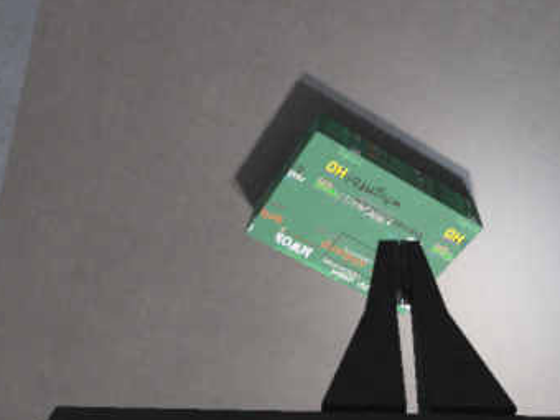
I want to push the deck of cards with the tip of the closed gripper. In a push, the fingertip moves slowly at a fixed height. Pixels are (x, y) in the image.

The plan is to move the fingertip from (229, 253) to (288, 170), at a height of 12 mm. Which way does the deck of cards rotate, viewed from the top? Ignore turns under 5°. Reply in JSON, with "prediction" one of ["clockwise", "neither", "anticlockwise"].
{"prediction": "clockwise"}
